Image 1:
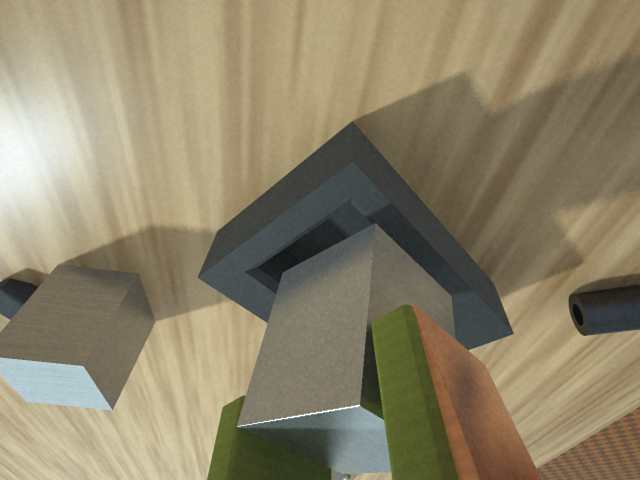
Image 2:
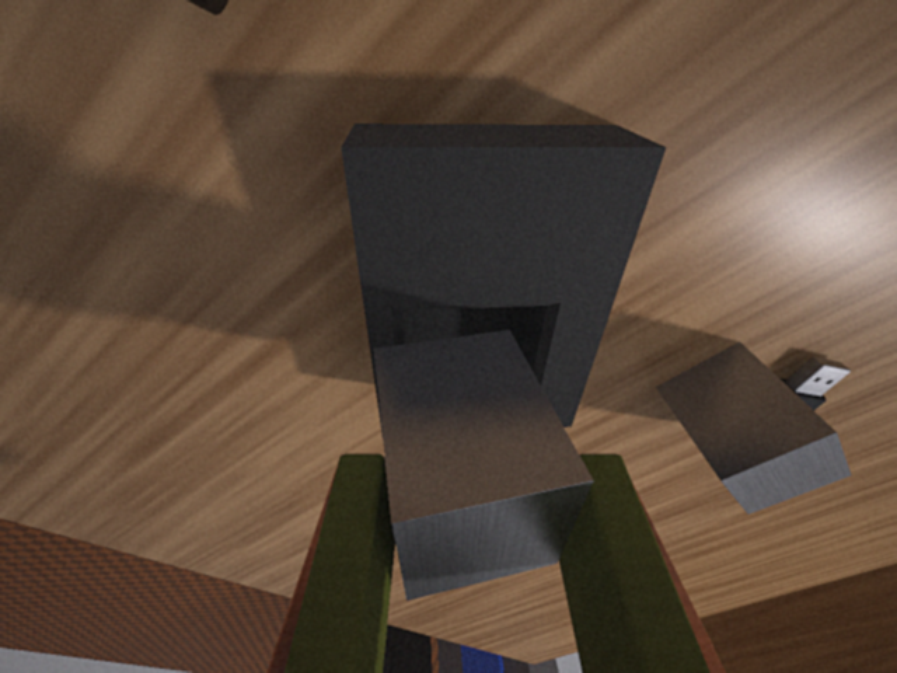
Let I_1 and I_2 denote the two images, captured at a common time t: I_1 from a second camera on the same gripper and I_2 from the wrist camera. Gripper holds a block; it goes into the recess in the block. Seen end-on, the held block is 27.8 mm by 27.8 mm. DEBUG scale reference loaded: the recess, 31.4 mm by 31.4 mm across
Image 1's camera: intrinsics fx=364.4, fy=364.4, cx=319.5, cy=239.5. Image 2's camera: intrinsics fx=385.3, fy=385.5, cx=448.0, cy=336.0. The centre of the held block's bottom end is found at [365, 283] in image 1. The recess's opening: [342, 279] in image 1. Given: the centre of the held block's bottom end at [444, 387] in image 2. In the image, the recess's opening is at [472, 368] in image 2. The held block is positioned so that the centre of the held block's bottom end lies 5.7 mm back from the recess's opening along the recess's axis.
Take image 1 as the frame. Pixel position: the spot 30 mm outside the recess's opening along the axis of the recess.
[339, 394]
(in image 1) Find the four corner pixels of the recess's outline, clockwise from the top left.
[255, 272], [350, 208], [429, 285], [336, 330]
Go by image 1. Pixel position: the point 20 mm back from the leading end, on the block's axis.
[357, 365]
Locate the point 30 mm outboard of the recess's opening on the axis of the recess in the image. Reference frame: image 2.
[495, 485]
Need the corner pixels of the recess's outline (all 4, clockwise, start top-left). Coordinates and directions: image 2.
[401, 315], [549, 310], [528, 409], [408, 415]
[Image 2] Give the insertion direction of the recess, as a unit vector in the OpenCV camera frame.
[-0.08, -0.62, 0.78]
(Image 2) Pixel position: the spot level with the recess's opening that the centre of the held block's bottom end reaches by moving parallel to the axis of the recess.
[442, 369]
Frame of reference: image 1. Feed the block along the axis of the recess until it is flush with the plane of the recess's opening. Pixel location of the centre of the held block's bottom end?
[364, 266]
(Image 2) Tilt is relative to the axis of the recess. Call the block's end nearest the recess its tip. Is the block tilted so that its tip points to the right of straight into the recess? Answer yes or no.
no
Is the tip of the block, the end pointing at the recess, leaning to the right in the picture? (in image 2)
No
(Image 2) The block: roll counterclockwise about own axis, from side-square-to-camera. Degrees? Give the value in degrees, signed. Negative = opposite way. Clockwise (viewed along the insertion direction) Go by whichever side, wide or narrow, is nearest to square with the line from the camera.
-10.7
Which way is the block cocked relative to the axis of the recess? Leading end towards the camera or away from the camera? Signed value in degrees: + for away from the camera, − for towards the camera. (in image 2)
-1.3
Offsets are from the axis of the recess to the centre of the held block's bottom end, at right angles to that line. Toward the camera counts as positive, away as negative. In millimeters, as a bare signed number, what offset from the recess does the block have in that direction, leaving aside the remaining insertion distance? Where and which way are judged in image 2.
0.9
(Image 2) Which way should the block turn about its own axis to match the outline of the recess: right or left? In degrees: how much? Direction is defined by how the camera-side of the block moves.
1.0 degrees right
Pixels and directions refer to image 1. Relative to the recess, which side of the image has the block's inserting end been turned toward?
Right
